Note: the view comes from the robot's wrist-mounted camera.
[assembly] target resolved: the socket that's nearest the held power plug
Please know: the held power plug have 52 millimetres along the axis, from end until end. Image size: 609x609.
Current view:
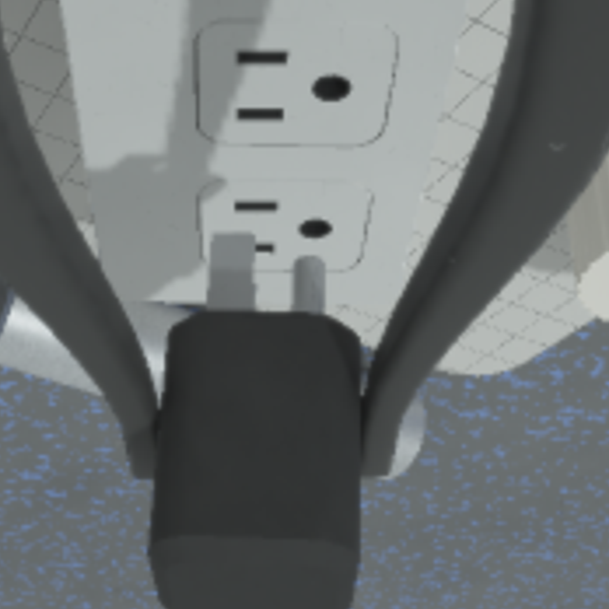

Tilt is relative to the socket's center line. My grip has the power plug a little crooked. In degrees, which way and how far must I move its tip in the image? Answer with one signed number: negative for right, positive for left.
2.4°

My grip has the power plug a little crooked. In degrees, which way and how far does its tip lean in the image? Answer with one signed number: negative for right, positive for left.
-2.4°

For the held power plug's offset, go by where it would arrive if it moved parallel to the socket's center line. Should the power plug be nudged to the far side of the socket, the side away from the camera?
No

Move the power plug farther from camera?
No

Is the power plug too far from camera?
Yes

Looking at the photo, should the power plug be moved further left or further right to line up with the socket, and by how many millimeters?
Further right, 3.9 mm
